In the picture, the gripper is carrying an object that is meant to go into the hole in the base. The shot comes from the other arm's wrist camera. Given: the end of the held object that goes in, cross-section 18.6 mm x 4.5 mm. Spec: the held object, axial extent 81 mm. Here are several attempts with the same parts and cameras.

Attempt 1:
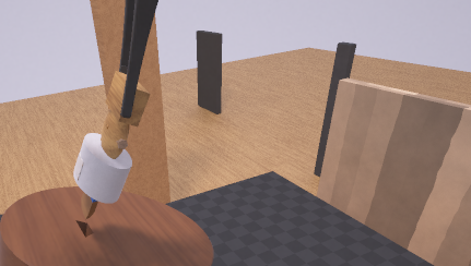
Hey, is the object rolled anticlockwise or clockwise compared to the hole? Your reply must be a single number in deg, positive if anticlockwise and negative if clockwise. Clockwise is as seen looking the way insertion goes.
-3.2

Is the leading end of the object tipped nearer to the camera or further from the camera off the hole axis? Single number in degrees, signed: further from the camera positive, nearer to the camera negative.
5.9

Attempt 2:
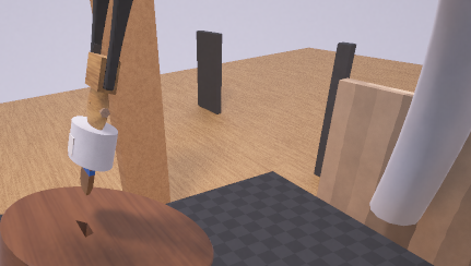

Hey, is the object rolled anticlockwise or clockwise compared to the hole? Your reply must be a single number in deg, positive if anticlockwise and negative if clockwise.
-1.9

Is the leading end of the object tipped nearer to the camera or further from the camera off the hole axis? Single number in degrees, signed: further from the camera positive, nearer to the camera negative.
0.0

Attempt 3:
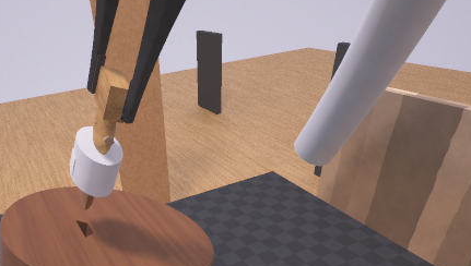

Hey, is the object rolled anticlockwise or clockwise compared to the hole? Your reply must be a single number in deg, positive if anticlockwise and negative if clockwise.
-6.3

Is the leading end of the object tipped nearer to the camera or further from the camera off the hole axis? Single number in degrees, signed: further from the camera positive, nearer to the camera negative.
12.5

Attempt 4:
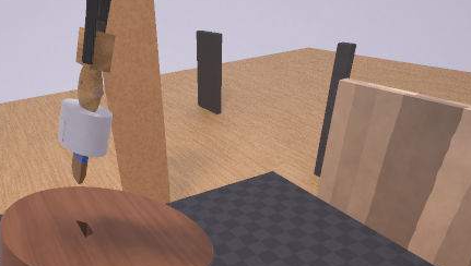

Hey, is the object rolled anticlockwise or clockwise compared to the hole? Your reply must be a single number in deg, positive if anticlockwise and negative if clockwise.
-0.3

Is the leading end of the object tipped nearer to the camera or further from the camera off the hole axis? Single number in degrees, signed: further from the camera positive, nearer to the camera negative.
0.0

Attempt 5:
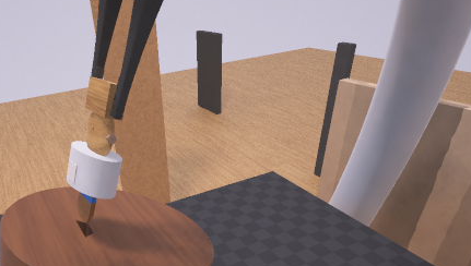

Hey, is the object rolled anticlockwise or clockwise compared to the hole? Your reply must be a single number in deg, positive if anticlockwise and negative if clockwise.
5.5

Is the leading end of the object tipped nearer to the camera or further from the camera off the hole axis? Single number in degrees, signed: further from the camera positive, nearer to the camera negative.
-3.9

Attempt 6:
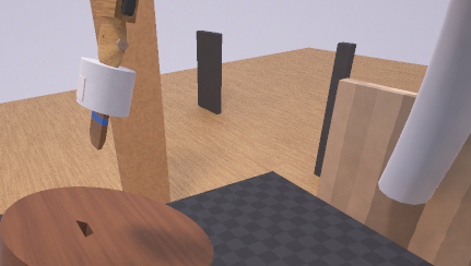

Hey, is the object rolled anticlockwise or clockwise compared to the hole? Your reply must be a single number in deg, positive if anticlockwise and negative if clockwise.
0.0

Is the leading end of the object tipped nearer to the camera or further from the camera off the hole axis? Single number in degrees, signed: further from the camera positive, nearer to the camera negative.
0.0

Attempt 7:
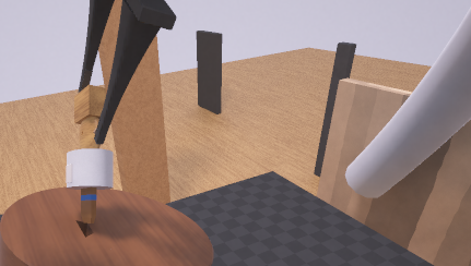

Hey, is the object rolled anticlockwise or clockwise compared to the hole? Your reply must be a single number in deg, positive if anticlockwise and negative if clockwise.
2.0

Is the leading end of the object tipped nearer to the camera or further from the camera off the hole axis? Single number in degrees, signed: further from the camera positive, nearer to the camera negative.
-25.5

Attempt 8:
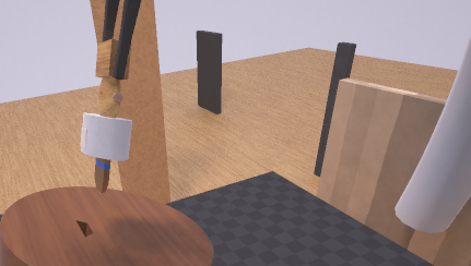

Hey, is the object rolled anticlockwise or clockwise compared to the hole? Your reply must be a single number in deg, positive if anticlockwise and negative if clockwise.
-3.6

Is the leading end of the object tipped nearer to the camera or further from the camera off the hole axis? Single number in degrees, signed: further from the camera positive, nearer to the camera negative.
-8.7
